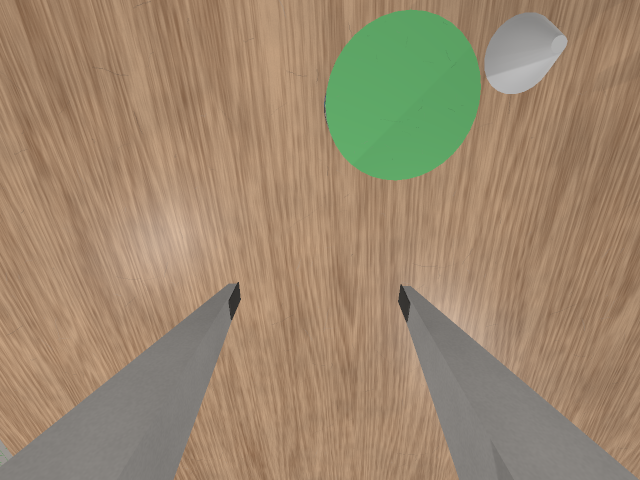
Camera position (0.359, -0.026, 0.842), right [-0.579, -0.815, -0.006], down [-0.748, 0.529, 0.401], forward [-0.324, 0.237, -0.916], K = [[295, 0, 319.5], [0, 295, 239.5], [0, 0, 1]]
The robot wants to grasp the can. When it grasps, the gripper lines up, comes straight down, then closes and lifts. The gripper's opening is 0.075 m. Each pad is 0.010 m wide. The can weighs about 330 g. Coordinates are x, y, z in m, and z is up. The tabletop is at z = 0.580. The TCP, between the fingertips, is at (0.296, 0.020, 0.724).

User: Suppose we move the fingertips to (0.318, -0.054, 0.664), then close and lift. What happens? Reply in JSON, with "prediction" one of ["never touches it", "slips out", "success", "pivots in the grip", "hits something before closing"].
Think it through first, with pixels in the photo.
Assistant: Open fingertips: (338, 141) and (469, 143)
Their height above the table: 0.084 m
Way in: a finger hits the can at (342, 138).
Answer: {"prediction": "hits something before closing"}
